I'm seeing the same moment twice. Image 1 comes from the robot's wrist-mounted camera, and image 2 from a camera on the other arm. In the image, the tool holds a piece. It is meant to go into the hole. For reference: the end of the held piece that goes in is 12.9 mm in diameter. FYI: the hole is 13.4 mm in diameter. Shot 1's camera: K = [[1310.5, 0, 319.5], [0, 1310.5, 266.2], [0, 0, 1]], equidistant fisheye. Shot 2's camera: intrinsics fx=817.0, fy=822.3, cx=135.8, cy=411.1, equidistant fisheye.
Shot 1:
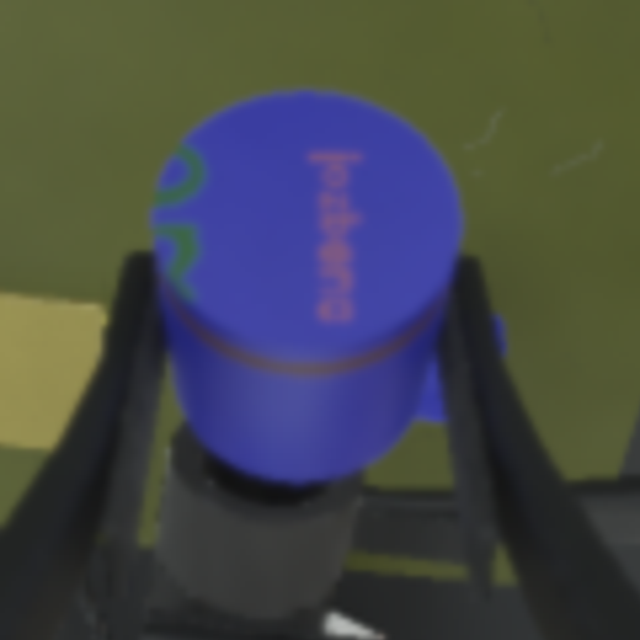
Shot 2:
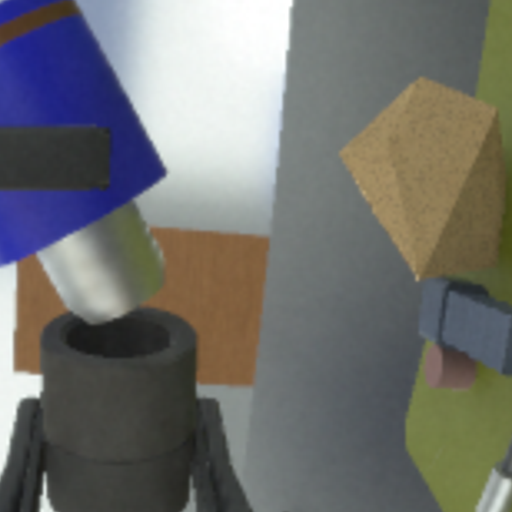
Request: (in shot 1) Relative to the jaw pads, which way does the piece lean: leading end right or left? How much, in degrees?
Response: 1 deg left

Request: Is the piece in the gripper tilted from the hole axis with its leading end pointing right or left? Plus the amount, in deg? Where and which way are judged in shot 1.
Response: 4 deg right

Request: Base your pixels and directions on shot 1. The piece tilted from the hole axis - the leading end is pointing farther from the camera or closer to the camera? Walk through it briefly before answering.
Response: If it were straight, the piece would be seen about 54° from end-on
It's seen about 25° from end-on
Its tail end leans 54 - 25 = 29° closer to the camera, so its leading end points farther from the camera
Final answer: Farther
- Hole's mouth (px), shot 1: (268,457)
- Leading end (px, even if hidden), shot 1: (296,417)
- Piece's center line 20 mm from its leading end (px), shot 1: (301,317)
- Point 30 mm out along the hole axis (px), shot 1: (323,190)
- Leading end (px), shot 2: (126,302)
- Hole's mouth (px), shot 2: (119,332)
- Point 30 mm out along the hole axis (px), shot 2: (120,86)
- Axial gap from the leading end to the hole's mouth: 4.8 mm
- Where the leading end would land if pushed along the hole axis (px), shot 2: (126,339)
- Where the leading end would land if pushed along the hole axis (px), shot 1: (288,454)

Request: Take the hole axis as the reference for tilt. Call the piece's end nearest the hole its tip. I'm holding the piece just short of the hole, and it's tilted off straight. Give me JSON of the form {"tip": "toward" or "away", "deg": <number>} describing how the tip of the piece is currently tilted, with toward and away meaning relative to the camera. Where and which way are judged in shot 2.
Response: {"tip": "toward", "deg": 8}

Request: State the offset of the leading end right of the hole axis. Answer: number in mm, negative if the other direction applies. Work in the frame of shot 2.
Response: +0.9

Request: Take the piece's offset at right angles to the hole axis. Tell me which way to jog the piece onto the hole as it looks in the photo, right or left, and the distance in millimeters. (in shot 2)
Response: Left, 0.9 millimeters
